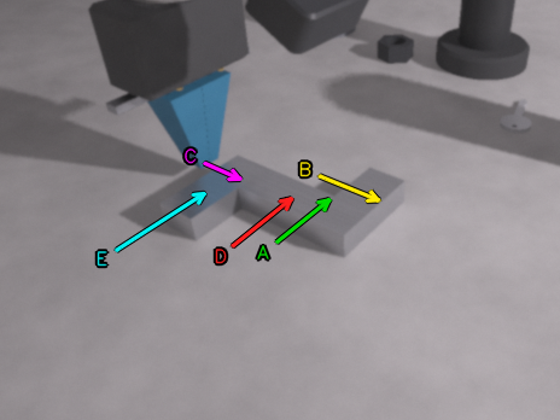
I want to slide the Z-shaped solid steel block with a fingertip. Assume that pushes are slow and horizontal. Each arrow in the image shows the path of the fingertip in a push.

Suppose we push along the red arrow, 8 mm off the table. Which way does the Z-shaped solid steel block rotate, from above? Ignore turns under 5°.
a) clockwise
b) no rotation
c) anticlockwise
b

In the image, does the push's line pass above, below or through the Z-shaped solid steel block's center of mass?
Through it

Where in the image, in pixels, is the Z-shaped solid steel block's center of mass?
(287, 202)

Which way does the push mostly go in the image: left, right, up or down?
right

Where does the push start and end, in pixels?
From (233, 245) to (291, 199)
